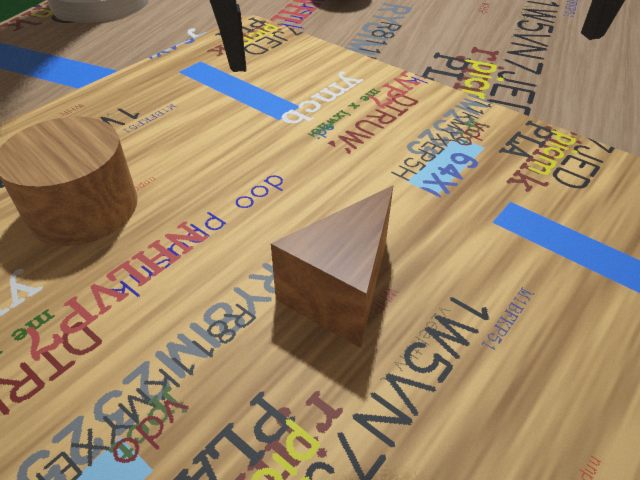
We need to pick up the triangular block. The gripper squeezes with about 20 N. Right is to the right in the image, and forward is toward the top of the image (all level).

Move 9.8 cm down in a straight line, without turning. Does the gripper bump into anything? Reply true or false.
false
